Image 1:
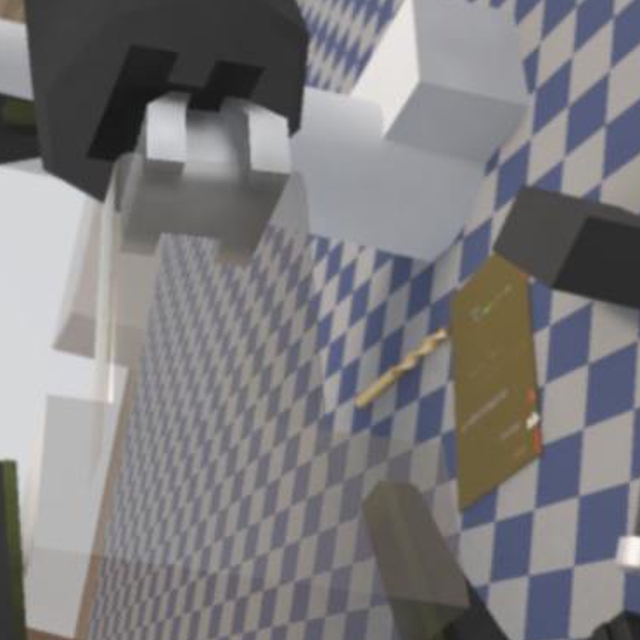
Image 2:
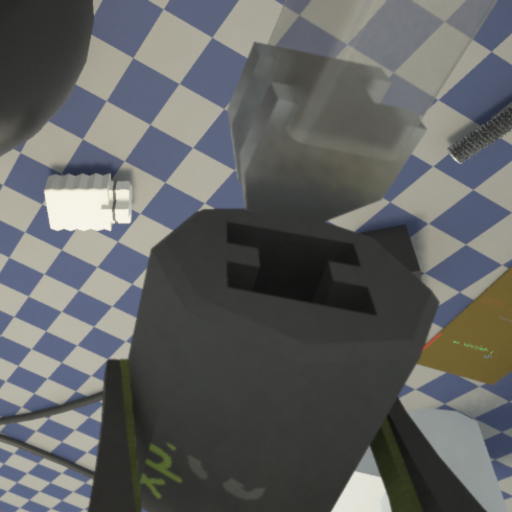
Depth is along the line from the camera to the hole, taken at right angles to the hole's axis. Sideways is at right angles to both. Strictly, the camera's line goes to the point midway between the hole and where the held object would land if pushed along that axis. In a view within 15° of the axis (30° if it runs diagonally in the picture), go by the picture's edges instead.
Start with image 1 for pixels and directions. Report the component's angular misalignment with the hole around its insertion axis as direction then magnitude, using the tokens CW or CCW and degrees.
CCW 8.9
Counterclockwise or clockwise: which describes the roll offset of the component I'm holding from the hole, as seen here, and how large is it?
Counterclockwise, 8.9°.
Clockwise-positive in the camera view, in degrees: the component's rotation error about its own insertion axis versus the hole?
-8.9°
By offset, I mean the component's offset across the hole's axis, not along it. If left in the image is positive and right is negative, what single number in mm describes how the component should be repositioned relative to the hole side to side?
+3.2 mm
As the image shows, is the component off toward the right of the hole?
Yes
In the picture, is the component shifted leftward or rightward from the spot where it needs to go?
It's shifted rightward.
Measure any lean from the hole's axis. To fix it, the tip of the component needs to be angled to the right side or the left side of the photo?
It needs to be angled to the left side.
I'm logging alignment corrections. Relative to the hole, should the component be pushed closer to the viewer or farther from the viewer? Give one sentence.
It should be pushed farther from the viewer.
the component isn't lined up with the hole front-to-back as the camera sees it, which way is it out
forward, toward the camera
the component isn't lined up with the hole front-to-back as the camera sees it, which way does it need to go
back, away from the camera
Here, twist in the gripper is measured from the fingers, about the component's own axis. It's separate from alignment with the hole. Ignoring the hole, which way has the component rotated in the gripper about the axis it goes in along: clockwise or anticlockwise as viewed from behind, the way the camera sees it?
anticlockwise
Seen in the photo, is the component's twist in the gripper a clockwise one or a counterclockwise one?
It's a counterclockwise twist.
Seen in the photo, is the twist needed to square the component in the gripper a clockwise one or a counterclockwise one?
It's a clockwise twist.
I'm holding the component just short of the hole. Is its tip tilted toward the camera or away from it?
Toward the camera.
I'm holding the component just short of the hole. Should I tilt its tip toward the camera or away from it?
Away from the camera.
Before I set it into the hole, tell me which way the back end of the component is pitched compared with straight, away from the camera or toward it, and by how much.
Away from the camera by 2.6°
